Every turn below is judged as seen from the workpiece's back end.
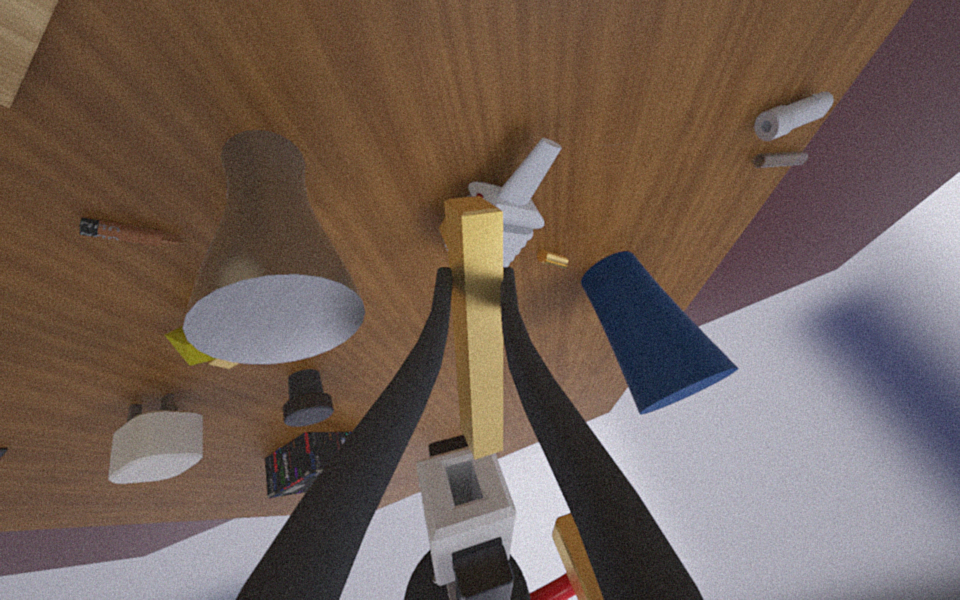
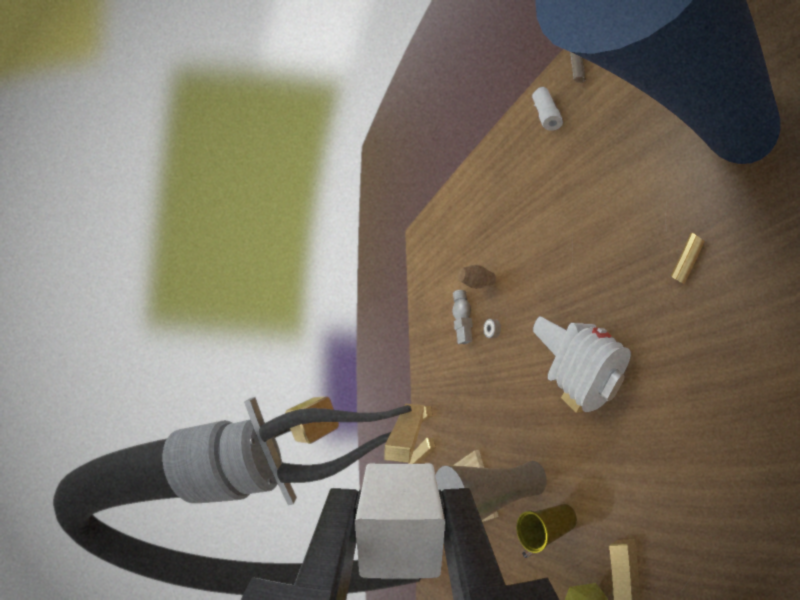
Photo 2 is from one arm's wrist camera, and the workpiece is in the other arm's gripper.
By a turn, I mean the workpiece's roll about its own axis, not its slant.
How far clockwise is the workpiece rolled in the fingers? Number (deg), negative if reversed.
-20
